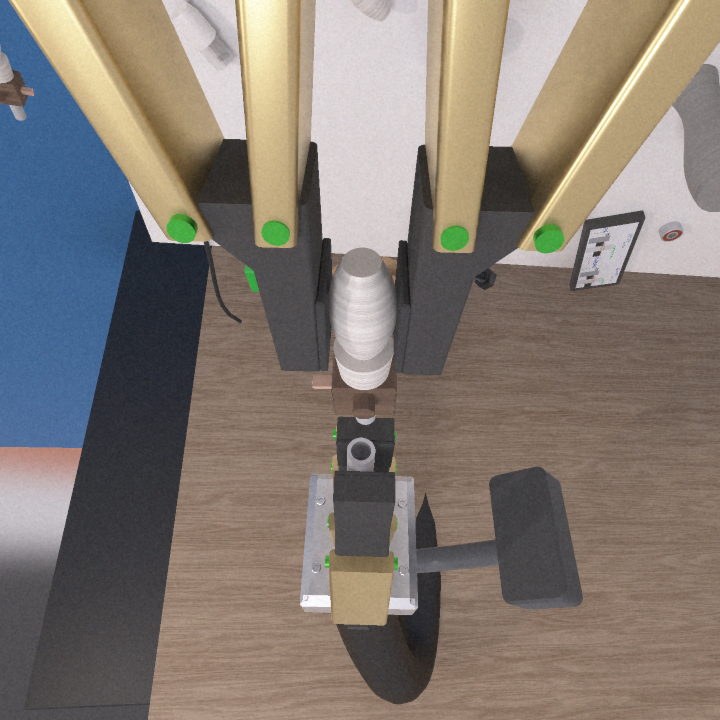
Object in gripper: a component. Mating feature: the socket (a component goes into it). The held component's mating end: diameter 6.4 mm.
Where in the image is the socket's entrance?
(361, 450)

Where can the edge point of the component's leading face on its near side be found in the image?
(365, 425)

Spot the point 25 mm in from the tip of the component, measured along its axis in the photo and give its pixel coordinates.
(364, 375)

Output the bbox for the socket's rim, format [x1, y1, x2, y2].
[351, 441, 371, 460]

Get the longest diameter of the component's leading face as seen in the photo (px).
20

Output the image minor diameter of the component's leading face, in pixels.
18

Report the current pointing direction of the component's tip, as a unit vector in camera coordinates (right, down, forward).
[0.02, 0.53, 0.85]

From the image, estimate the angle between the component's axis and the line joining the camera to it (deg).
26

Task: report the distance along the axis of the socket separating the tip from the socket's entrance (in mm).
16.8

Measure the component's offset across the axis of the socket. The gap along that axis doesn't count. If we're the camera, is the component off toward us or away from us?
away from us

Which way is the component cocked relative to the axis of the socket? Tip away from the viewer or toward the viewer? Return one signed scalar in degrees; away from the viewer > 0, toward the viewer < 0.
1
